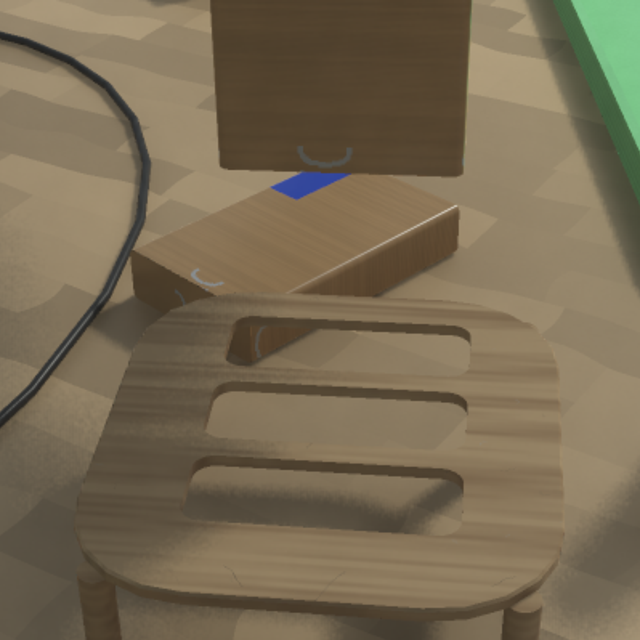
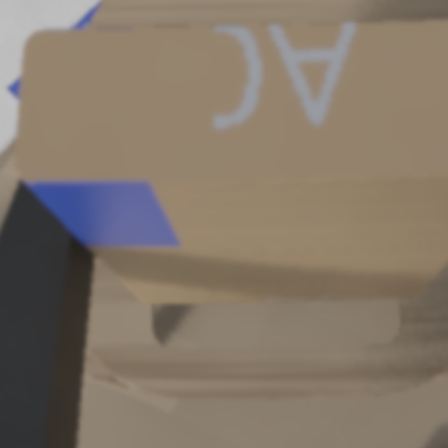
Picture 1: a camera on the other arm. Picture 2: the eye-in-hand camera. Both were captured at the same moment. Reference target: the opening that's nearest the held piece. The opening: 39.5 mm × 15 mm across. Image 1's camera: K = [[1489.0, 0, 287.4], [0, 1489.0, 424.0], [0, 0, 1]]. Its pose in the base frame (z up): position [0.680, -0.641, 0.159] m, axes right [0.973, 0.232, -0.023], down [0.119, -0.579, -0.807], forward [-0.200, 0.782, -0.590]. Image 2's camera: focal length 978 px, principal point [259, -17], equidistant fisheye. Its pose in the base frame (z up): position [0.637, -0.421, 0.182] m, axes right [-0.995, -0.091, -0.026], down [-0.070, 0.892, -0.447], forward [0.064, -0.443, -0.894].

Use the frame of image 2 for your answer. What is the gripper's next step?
It's lined up and straight, so slide it straight in.
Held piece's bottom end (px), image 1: [343, 156]
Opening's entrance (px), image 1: [348, 345]
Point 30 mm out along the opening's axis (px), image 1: [348, 178]
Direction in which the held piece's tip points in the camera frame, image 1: [0.03, 0.81, 0.59]
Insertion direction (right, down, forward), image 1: [0.02, 0.81, 0.59]
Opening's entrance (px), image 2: [276, 300]
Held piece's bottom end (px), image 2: [279, 257]
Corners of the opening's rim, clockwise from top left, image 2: [152, 256], [397, 250], [402, 342], [152, 348]
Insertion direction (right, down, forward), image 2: [0.03, 0.45, 0.89]
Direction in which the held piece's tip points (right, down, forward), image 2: [0.02, 0.45, 0.89]
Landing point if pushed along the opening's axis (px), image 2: [280, 296]
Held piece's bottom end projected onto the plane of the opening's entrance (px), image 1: [343, 347]
